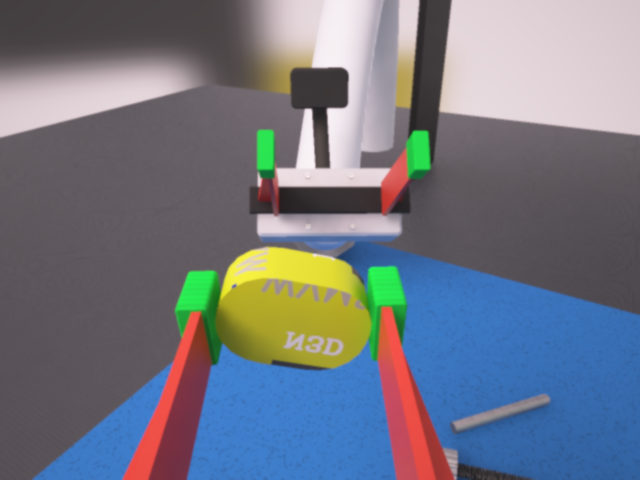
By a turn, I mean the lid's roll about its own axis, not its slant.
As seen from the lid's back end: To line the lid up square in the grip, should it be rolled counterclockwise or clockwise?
Counterclockwise
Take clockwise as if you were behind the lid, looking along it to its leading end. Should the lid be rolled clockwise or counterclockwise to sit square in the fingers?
Counterclockwise
